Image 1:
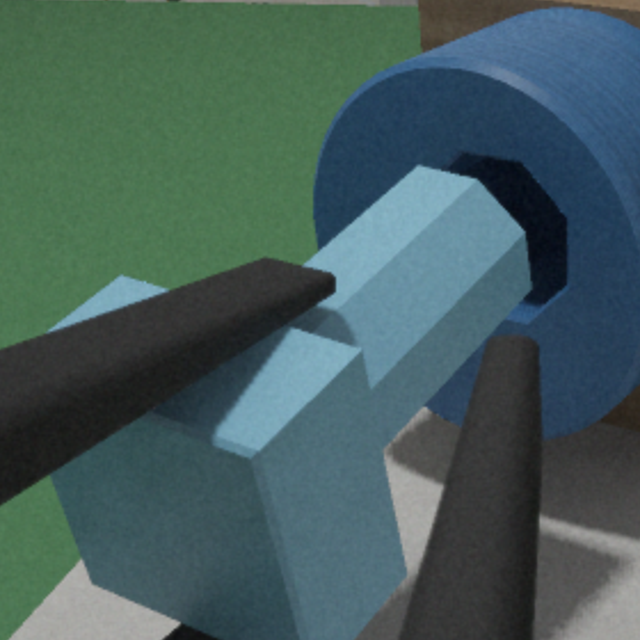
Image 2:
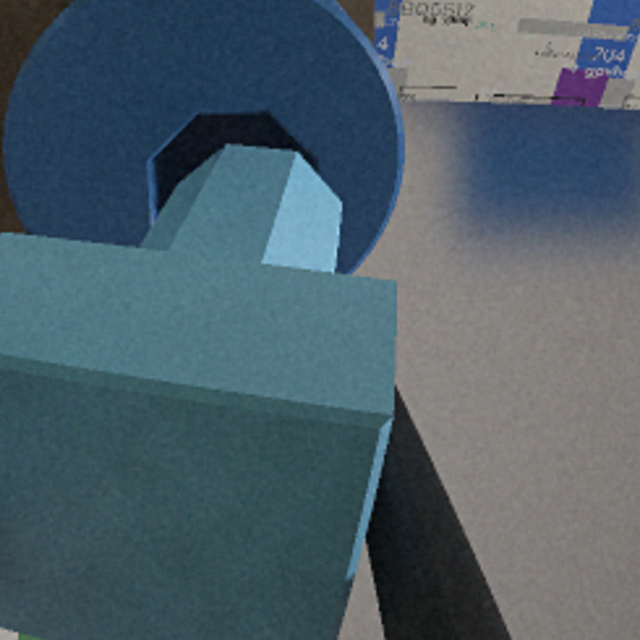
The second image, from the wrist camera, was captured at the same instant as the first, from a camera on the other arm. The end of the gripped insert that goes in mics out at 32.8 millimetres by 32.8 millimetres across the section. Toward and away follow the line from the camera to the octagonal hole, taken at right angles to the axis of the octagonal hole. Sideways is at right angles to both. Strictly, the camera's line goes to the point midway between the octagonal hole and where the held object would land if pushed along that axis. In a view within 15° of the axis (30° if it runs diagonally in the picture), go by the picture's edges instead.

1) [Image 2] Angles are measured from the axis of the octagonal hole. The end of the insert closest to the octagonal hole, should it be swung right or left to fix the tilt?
It should be swung left.
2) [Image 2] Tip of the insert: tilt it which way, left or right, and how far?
12° to the left
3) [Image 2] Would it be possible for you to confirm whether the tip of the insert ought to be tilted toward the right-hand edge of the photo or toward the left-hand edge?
It ought to be tilted toward the left-hand edge.
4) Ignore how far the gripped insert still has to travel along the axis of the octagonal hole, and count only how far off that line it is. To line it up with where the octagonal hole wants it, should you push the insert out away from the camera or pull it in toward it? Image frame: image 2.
Pull in
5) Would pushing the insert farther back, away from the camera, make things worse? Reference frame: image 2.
Yes
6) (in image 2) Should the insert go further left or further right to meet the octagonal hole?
left
